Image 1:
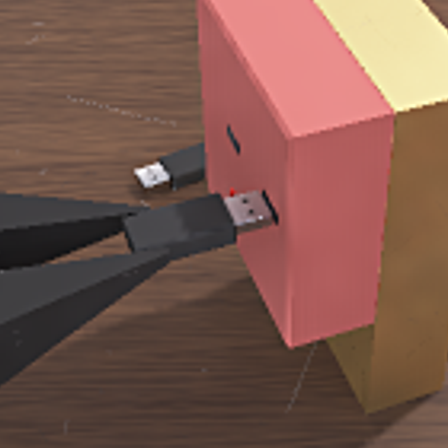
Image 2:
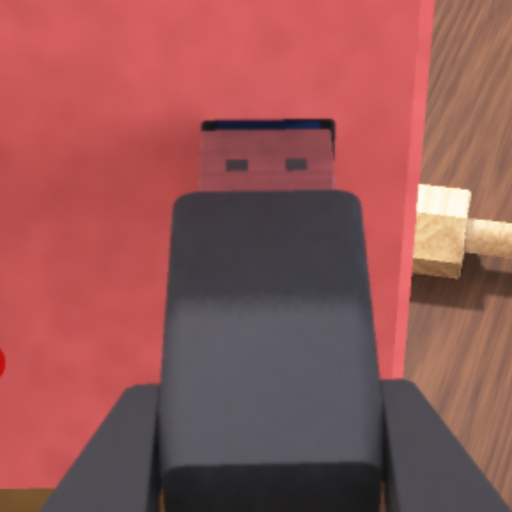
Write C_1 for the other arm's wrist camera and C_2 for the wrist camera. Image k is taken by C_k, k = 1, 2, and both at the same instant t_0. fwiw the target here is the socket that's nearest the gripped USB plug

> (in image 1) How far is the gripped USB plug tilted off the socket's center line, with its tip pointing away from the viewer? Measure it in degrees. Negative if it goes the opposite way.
0
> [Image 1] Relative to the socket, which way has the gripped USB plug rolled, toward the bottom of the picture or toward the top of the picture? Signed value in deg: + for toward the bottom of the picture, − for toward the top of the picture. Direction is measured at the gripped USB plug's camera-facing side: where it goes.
0
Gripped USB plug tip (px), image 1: (266, 207)
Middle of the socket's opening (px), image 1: (270, 207)
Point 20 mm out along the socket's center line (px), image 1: (206, 223)
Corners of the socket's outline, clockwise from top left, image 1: (262, 187), (277, 214), (277, 226), (262, 199)
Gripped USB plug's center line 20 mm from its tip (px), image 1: (202, 224)
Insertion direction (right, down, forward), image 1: [0.93, -0.25, 0.27]
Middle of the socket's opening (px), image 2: (268, 141)
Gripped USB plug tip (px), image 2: (266, 148)
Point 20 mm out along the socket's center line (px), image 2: (271, 281)
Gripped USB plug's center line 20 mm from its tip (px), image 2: (268, 290)
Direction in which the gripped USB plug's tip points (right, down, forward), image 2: [-0.04, -0.69, 0.73]
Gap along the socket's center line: 1.2 mm
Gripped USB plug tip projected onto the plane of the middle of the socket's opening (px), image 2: (266, 141)
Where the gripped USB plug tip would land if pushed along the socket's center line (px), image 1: (269, 206)
